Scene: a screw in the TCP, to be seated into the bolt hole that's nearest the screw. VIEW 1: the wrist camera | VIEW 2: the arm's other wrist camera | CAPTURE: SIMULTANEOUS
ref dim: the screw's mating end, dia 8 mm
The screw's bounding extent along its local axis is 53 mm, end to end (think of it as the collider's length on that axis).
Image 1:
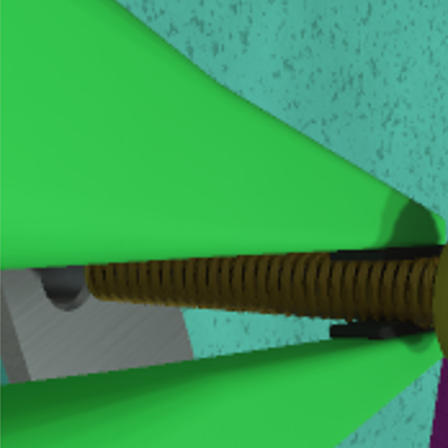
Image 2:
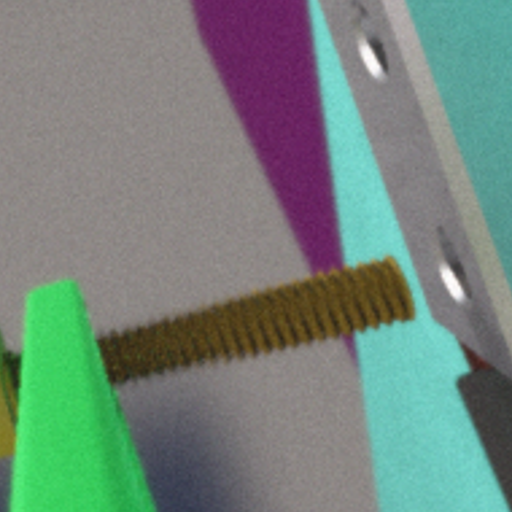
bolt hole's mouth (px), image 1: [69, 267]
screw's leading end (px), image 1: [103, 268]
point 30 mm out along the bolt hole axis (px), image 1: [284, 270]
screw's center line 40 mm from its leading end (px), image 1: [404, 290]
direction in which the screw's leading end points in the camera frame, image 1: [-0.93, -0.05, 0.38]
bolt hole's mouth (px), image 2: [449, 264]
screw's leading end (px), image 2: [402, 287]
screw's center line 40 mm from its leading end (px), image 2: [67, 370]
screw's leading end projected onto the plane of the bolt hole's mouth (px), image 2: [455, 272]
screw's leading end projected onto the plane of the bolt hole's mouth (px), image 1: [61, 267]
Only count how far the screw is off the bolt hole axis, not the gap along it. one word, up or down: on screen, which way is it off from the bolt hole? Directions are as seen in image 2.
down
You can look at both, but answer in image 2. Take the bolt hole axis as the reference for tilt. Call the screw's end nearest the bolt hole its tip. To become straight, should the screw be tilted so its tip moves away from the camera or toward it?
It should be tilted so its tip moves toward the camera.
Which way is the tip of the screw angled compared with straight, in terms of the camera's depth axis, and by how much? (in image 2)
Away from the camera, 2°
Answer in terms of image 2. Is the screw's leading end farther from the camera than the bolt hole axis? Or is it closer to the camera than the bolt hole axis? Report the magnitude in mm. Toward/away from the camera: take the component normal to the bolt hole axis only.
closer, 1.1 mm
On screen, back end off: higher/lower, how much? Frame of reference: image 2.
Higher, 2°
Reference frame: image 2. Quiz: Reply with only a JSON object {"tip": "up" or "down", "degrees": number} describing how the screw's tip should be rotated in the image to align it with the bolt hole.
{"tip": "up", "degrees": 2}
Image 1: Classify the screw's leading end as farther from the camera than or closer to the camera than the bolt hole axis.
closer
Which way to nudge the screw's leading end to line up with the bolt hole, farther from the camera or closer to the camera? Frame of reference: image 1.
farther
